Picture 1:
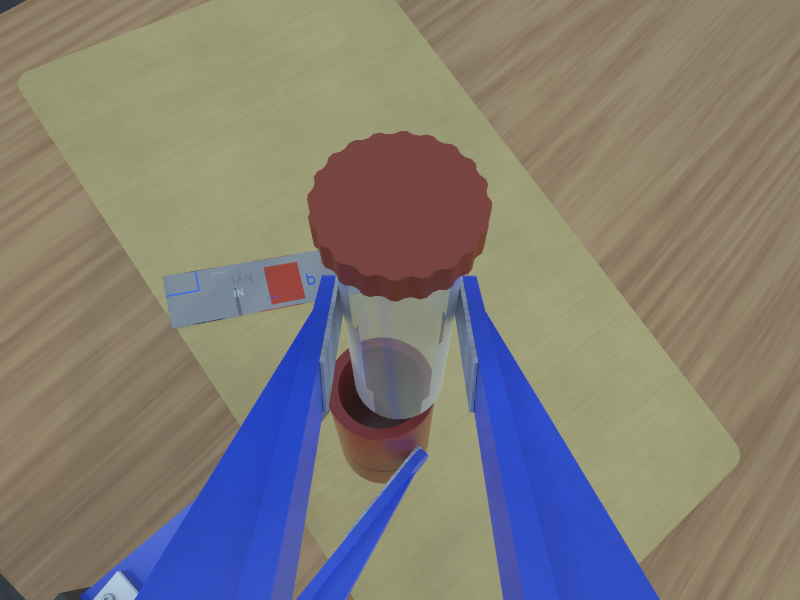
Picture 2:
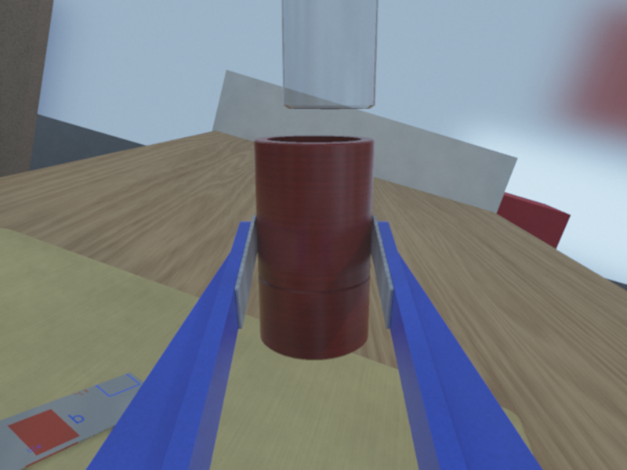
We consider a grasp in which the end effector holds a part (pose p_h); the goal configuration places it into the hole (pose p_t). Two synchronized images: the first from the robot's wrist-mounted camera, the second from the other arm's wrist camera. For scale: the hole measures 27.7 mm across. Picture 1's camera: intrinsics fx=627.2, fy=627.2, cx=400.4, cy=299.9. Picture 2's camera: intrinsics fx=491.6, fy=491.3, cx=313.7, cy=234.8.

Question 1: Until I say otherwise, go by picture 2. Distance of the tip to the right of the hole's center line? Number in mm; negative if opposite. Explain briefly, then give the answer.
Tip at (329, 108), hole at (314, 138)
Gap along the axis ≈ 8.5 mm
Pushed straight in, it lands at (328, 138)
Its miss has a component of 14.6 px to the right
Scale that way ≈ 3.39 px/mm
Offset = 14.6 / 3.39 = 4.3 mm
Answer: 4.3
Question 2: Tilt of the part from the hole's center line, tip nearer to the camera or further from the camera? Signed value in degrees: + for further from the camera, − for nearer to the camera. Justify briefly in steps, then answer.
Tip at (329, 108)
20 mm back along its center line: (329, 35)
If it were straight, that would be at (329, 35)
The difference has a component of 0.0 px nearer to the camera
At about 0.46 px/mm, that's 0.0 / 0.46 = 0.0 mm
Its rear end leans asin(0.0 / 20) = 0° that way
Answer: 0
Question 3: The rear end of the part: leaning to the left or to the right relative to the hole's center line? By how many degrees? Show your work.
Tip at (329, 108)
20 mm back along its center line: (329, 35)
If it were straight, that would be at (329, 35)
The difference has a component of 0.0 px to the right
At about 3.53 px/mm, that's 0.0 / 3.53 = 0.0 mm
Its rear end leans asin(0.0 / 20) = 0° that way
Answer: 0°
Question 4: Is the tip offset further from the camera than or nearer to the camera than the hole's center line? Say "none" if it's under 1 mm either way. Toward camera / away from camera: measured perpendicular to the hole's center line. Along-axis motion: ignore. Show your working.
Picture 2: tip at (329, 108), hole at (314, 138)
Picture 1: tip at (398, 377), hole at (381, 386)
Let g be the gap along the axis, d the offset away from picture 2's camera, and s the offset to the right in picture 2
s ≈ 4.3 mm
In picture 2 it looks 8.8 mm out along the axis: 1.0 g + 0.07 d = 8.8
In picture 1 it looks 5.5 mm across the axis (right is positive): 0.72 d + 0.69 s = 5.5
Solving: g = 8.6 mm, d = 3.5 mm
Answer: further
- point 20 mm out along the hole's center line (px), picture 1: (379, 362)
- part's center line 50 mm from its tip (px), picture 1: (399, 301)
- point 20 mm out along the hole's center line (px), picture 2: (314, 66)
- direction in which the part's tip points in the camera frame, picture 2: [0.00, 0.97, 0.26]
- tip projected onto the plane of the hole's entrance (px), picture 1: (398, 387)
